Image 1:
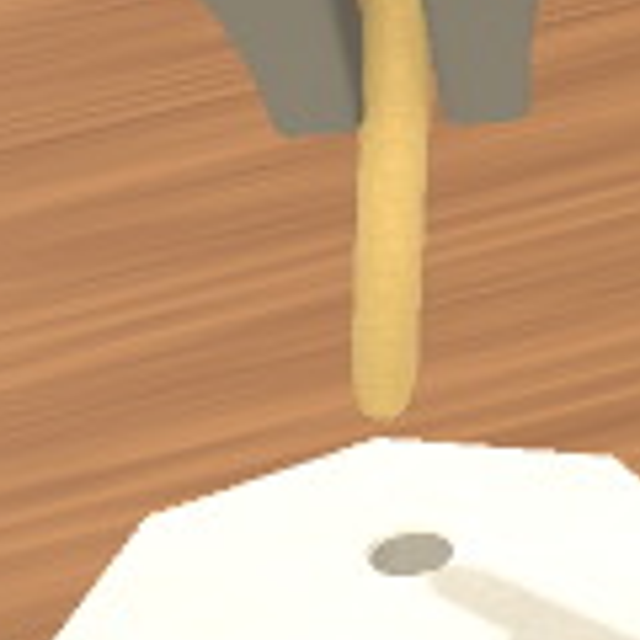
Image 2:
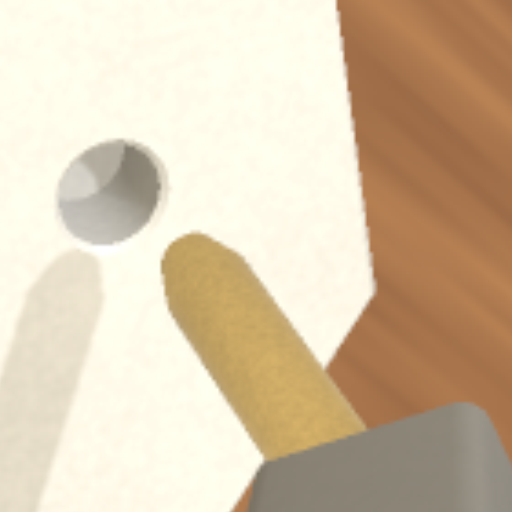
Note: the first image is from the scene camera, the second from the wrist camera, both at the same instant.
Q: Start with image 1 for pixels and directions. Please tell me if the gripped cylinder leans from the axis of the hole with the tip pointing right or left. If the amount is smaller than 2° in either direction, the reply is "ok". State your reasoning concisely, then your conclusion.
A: Tip at (382, 407)
30 mm back along its center line: (396, 58)
If it were straight, that would be at (337, 54)
The difference has a component of 58.4 px right
At about 13.82 px/mm, that's 58.4 / 13.82 = 4.2 mm
Its back end leans asin(4.2 / 30) = 8° that way, so its tip points left
Answer: left
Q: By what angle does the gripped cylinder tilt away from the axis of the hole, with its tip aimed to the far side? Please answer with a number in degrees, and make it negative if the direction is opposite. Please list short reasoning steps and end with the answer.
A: If it were straight, the gripped cylinder would be seen about 60° from end-on
It's seen about 58° from end-on
Its back end leans 60 - 58 = 2° to the near side, so its tip points to the far side
Answer: 2
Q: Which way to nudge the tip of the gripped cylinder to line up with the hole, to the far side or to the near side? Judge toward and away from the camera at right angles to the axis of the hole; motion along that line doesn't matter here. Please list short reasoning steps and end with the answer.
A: Image 1: tip at (382, 407), hole at (411, 550)
Image 2: tip at (189, 259), hole at (112, 197)
Let g be the gap along the axis, d the offset away from image 1's camera, and s the offset to the right in image 1
s ≈ -0.8 mm
In image 1 it looks 11.1 mm out along the axis: 0.85 g + 0.53 d = 11.1
In image 2 it looks 1.2 mm across the axis (right is positive): 1.0 d - 0.04 s = 1.2
Solving: g = 12.3 mm, d = 1.2 mm
Answer: near side
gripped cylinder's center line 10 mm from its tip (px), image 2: (258, 361)
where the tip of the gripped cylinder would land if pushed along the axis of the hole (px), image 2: (120, 176)
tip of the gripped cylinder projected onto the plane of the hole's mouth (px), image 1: (400, 543)
